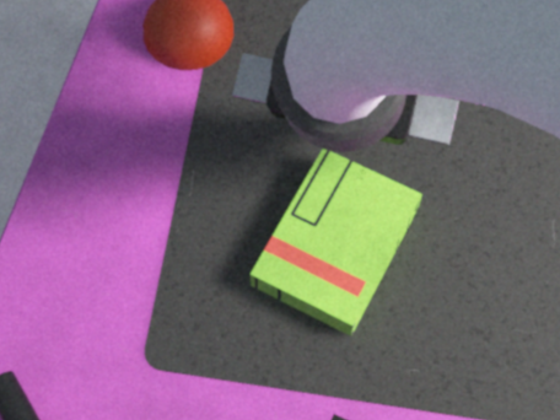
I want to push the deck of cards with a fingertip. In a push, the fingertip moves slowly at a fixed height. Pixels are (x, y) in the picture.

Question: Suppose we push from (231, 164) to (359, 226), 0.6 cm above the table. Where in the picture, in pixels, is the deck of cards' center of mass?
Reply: (336, 239)

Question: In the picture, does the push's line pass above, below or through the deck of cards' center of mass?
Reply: Above it

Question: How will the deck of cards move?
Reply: It slides, and turns clockwise by about 30° (seen from above).
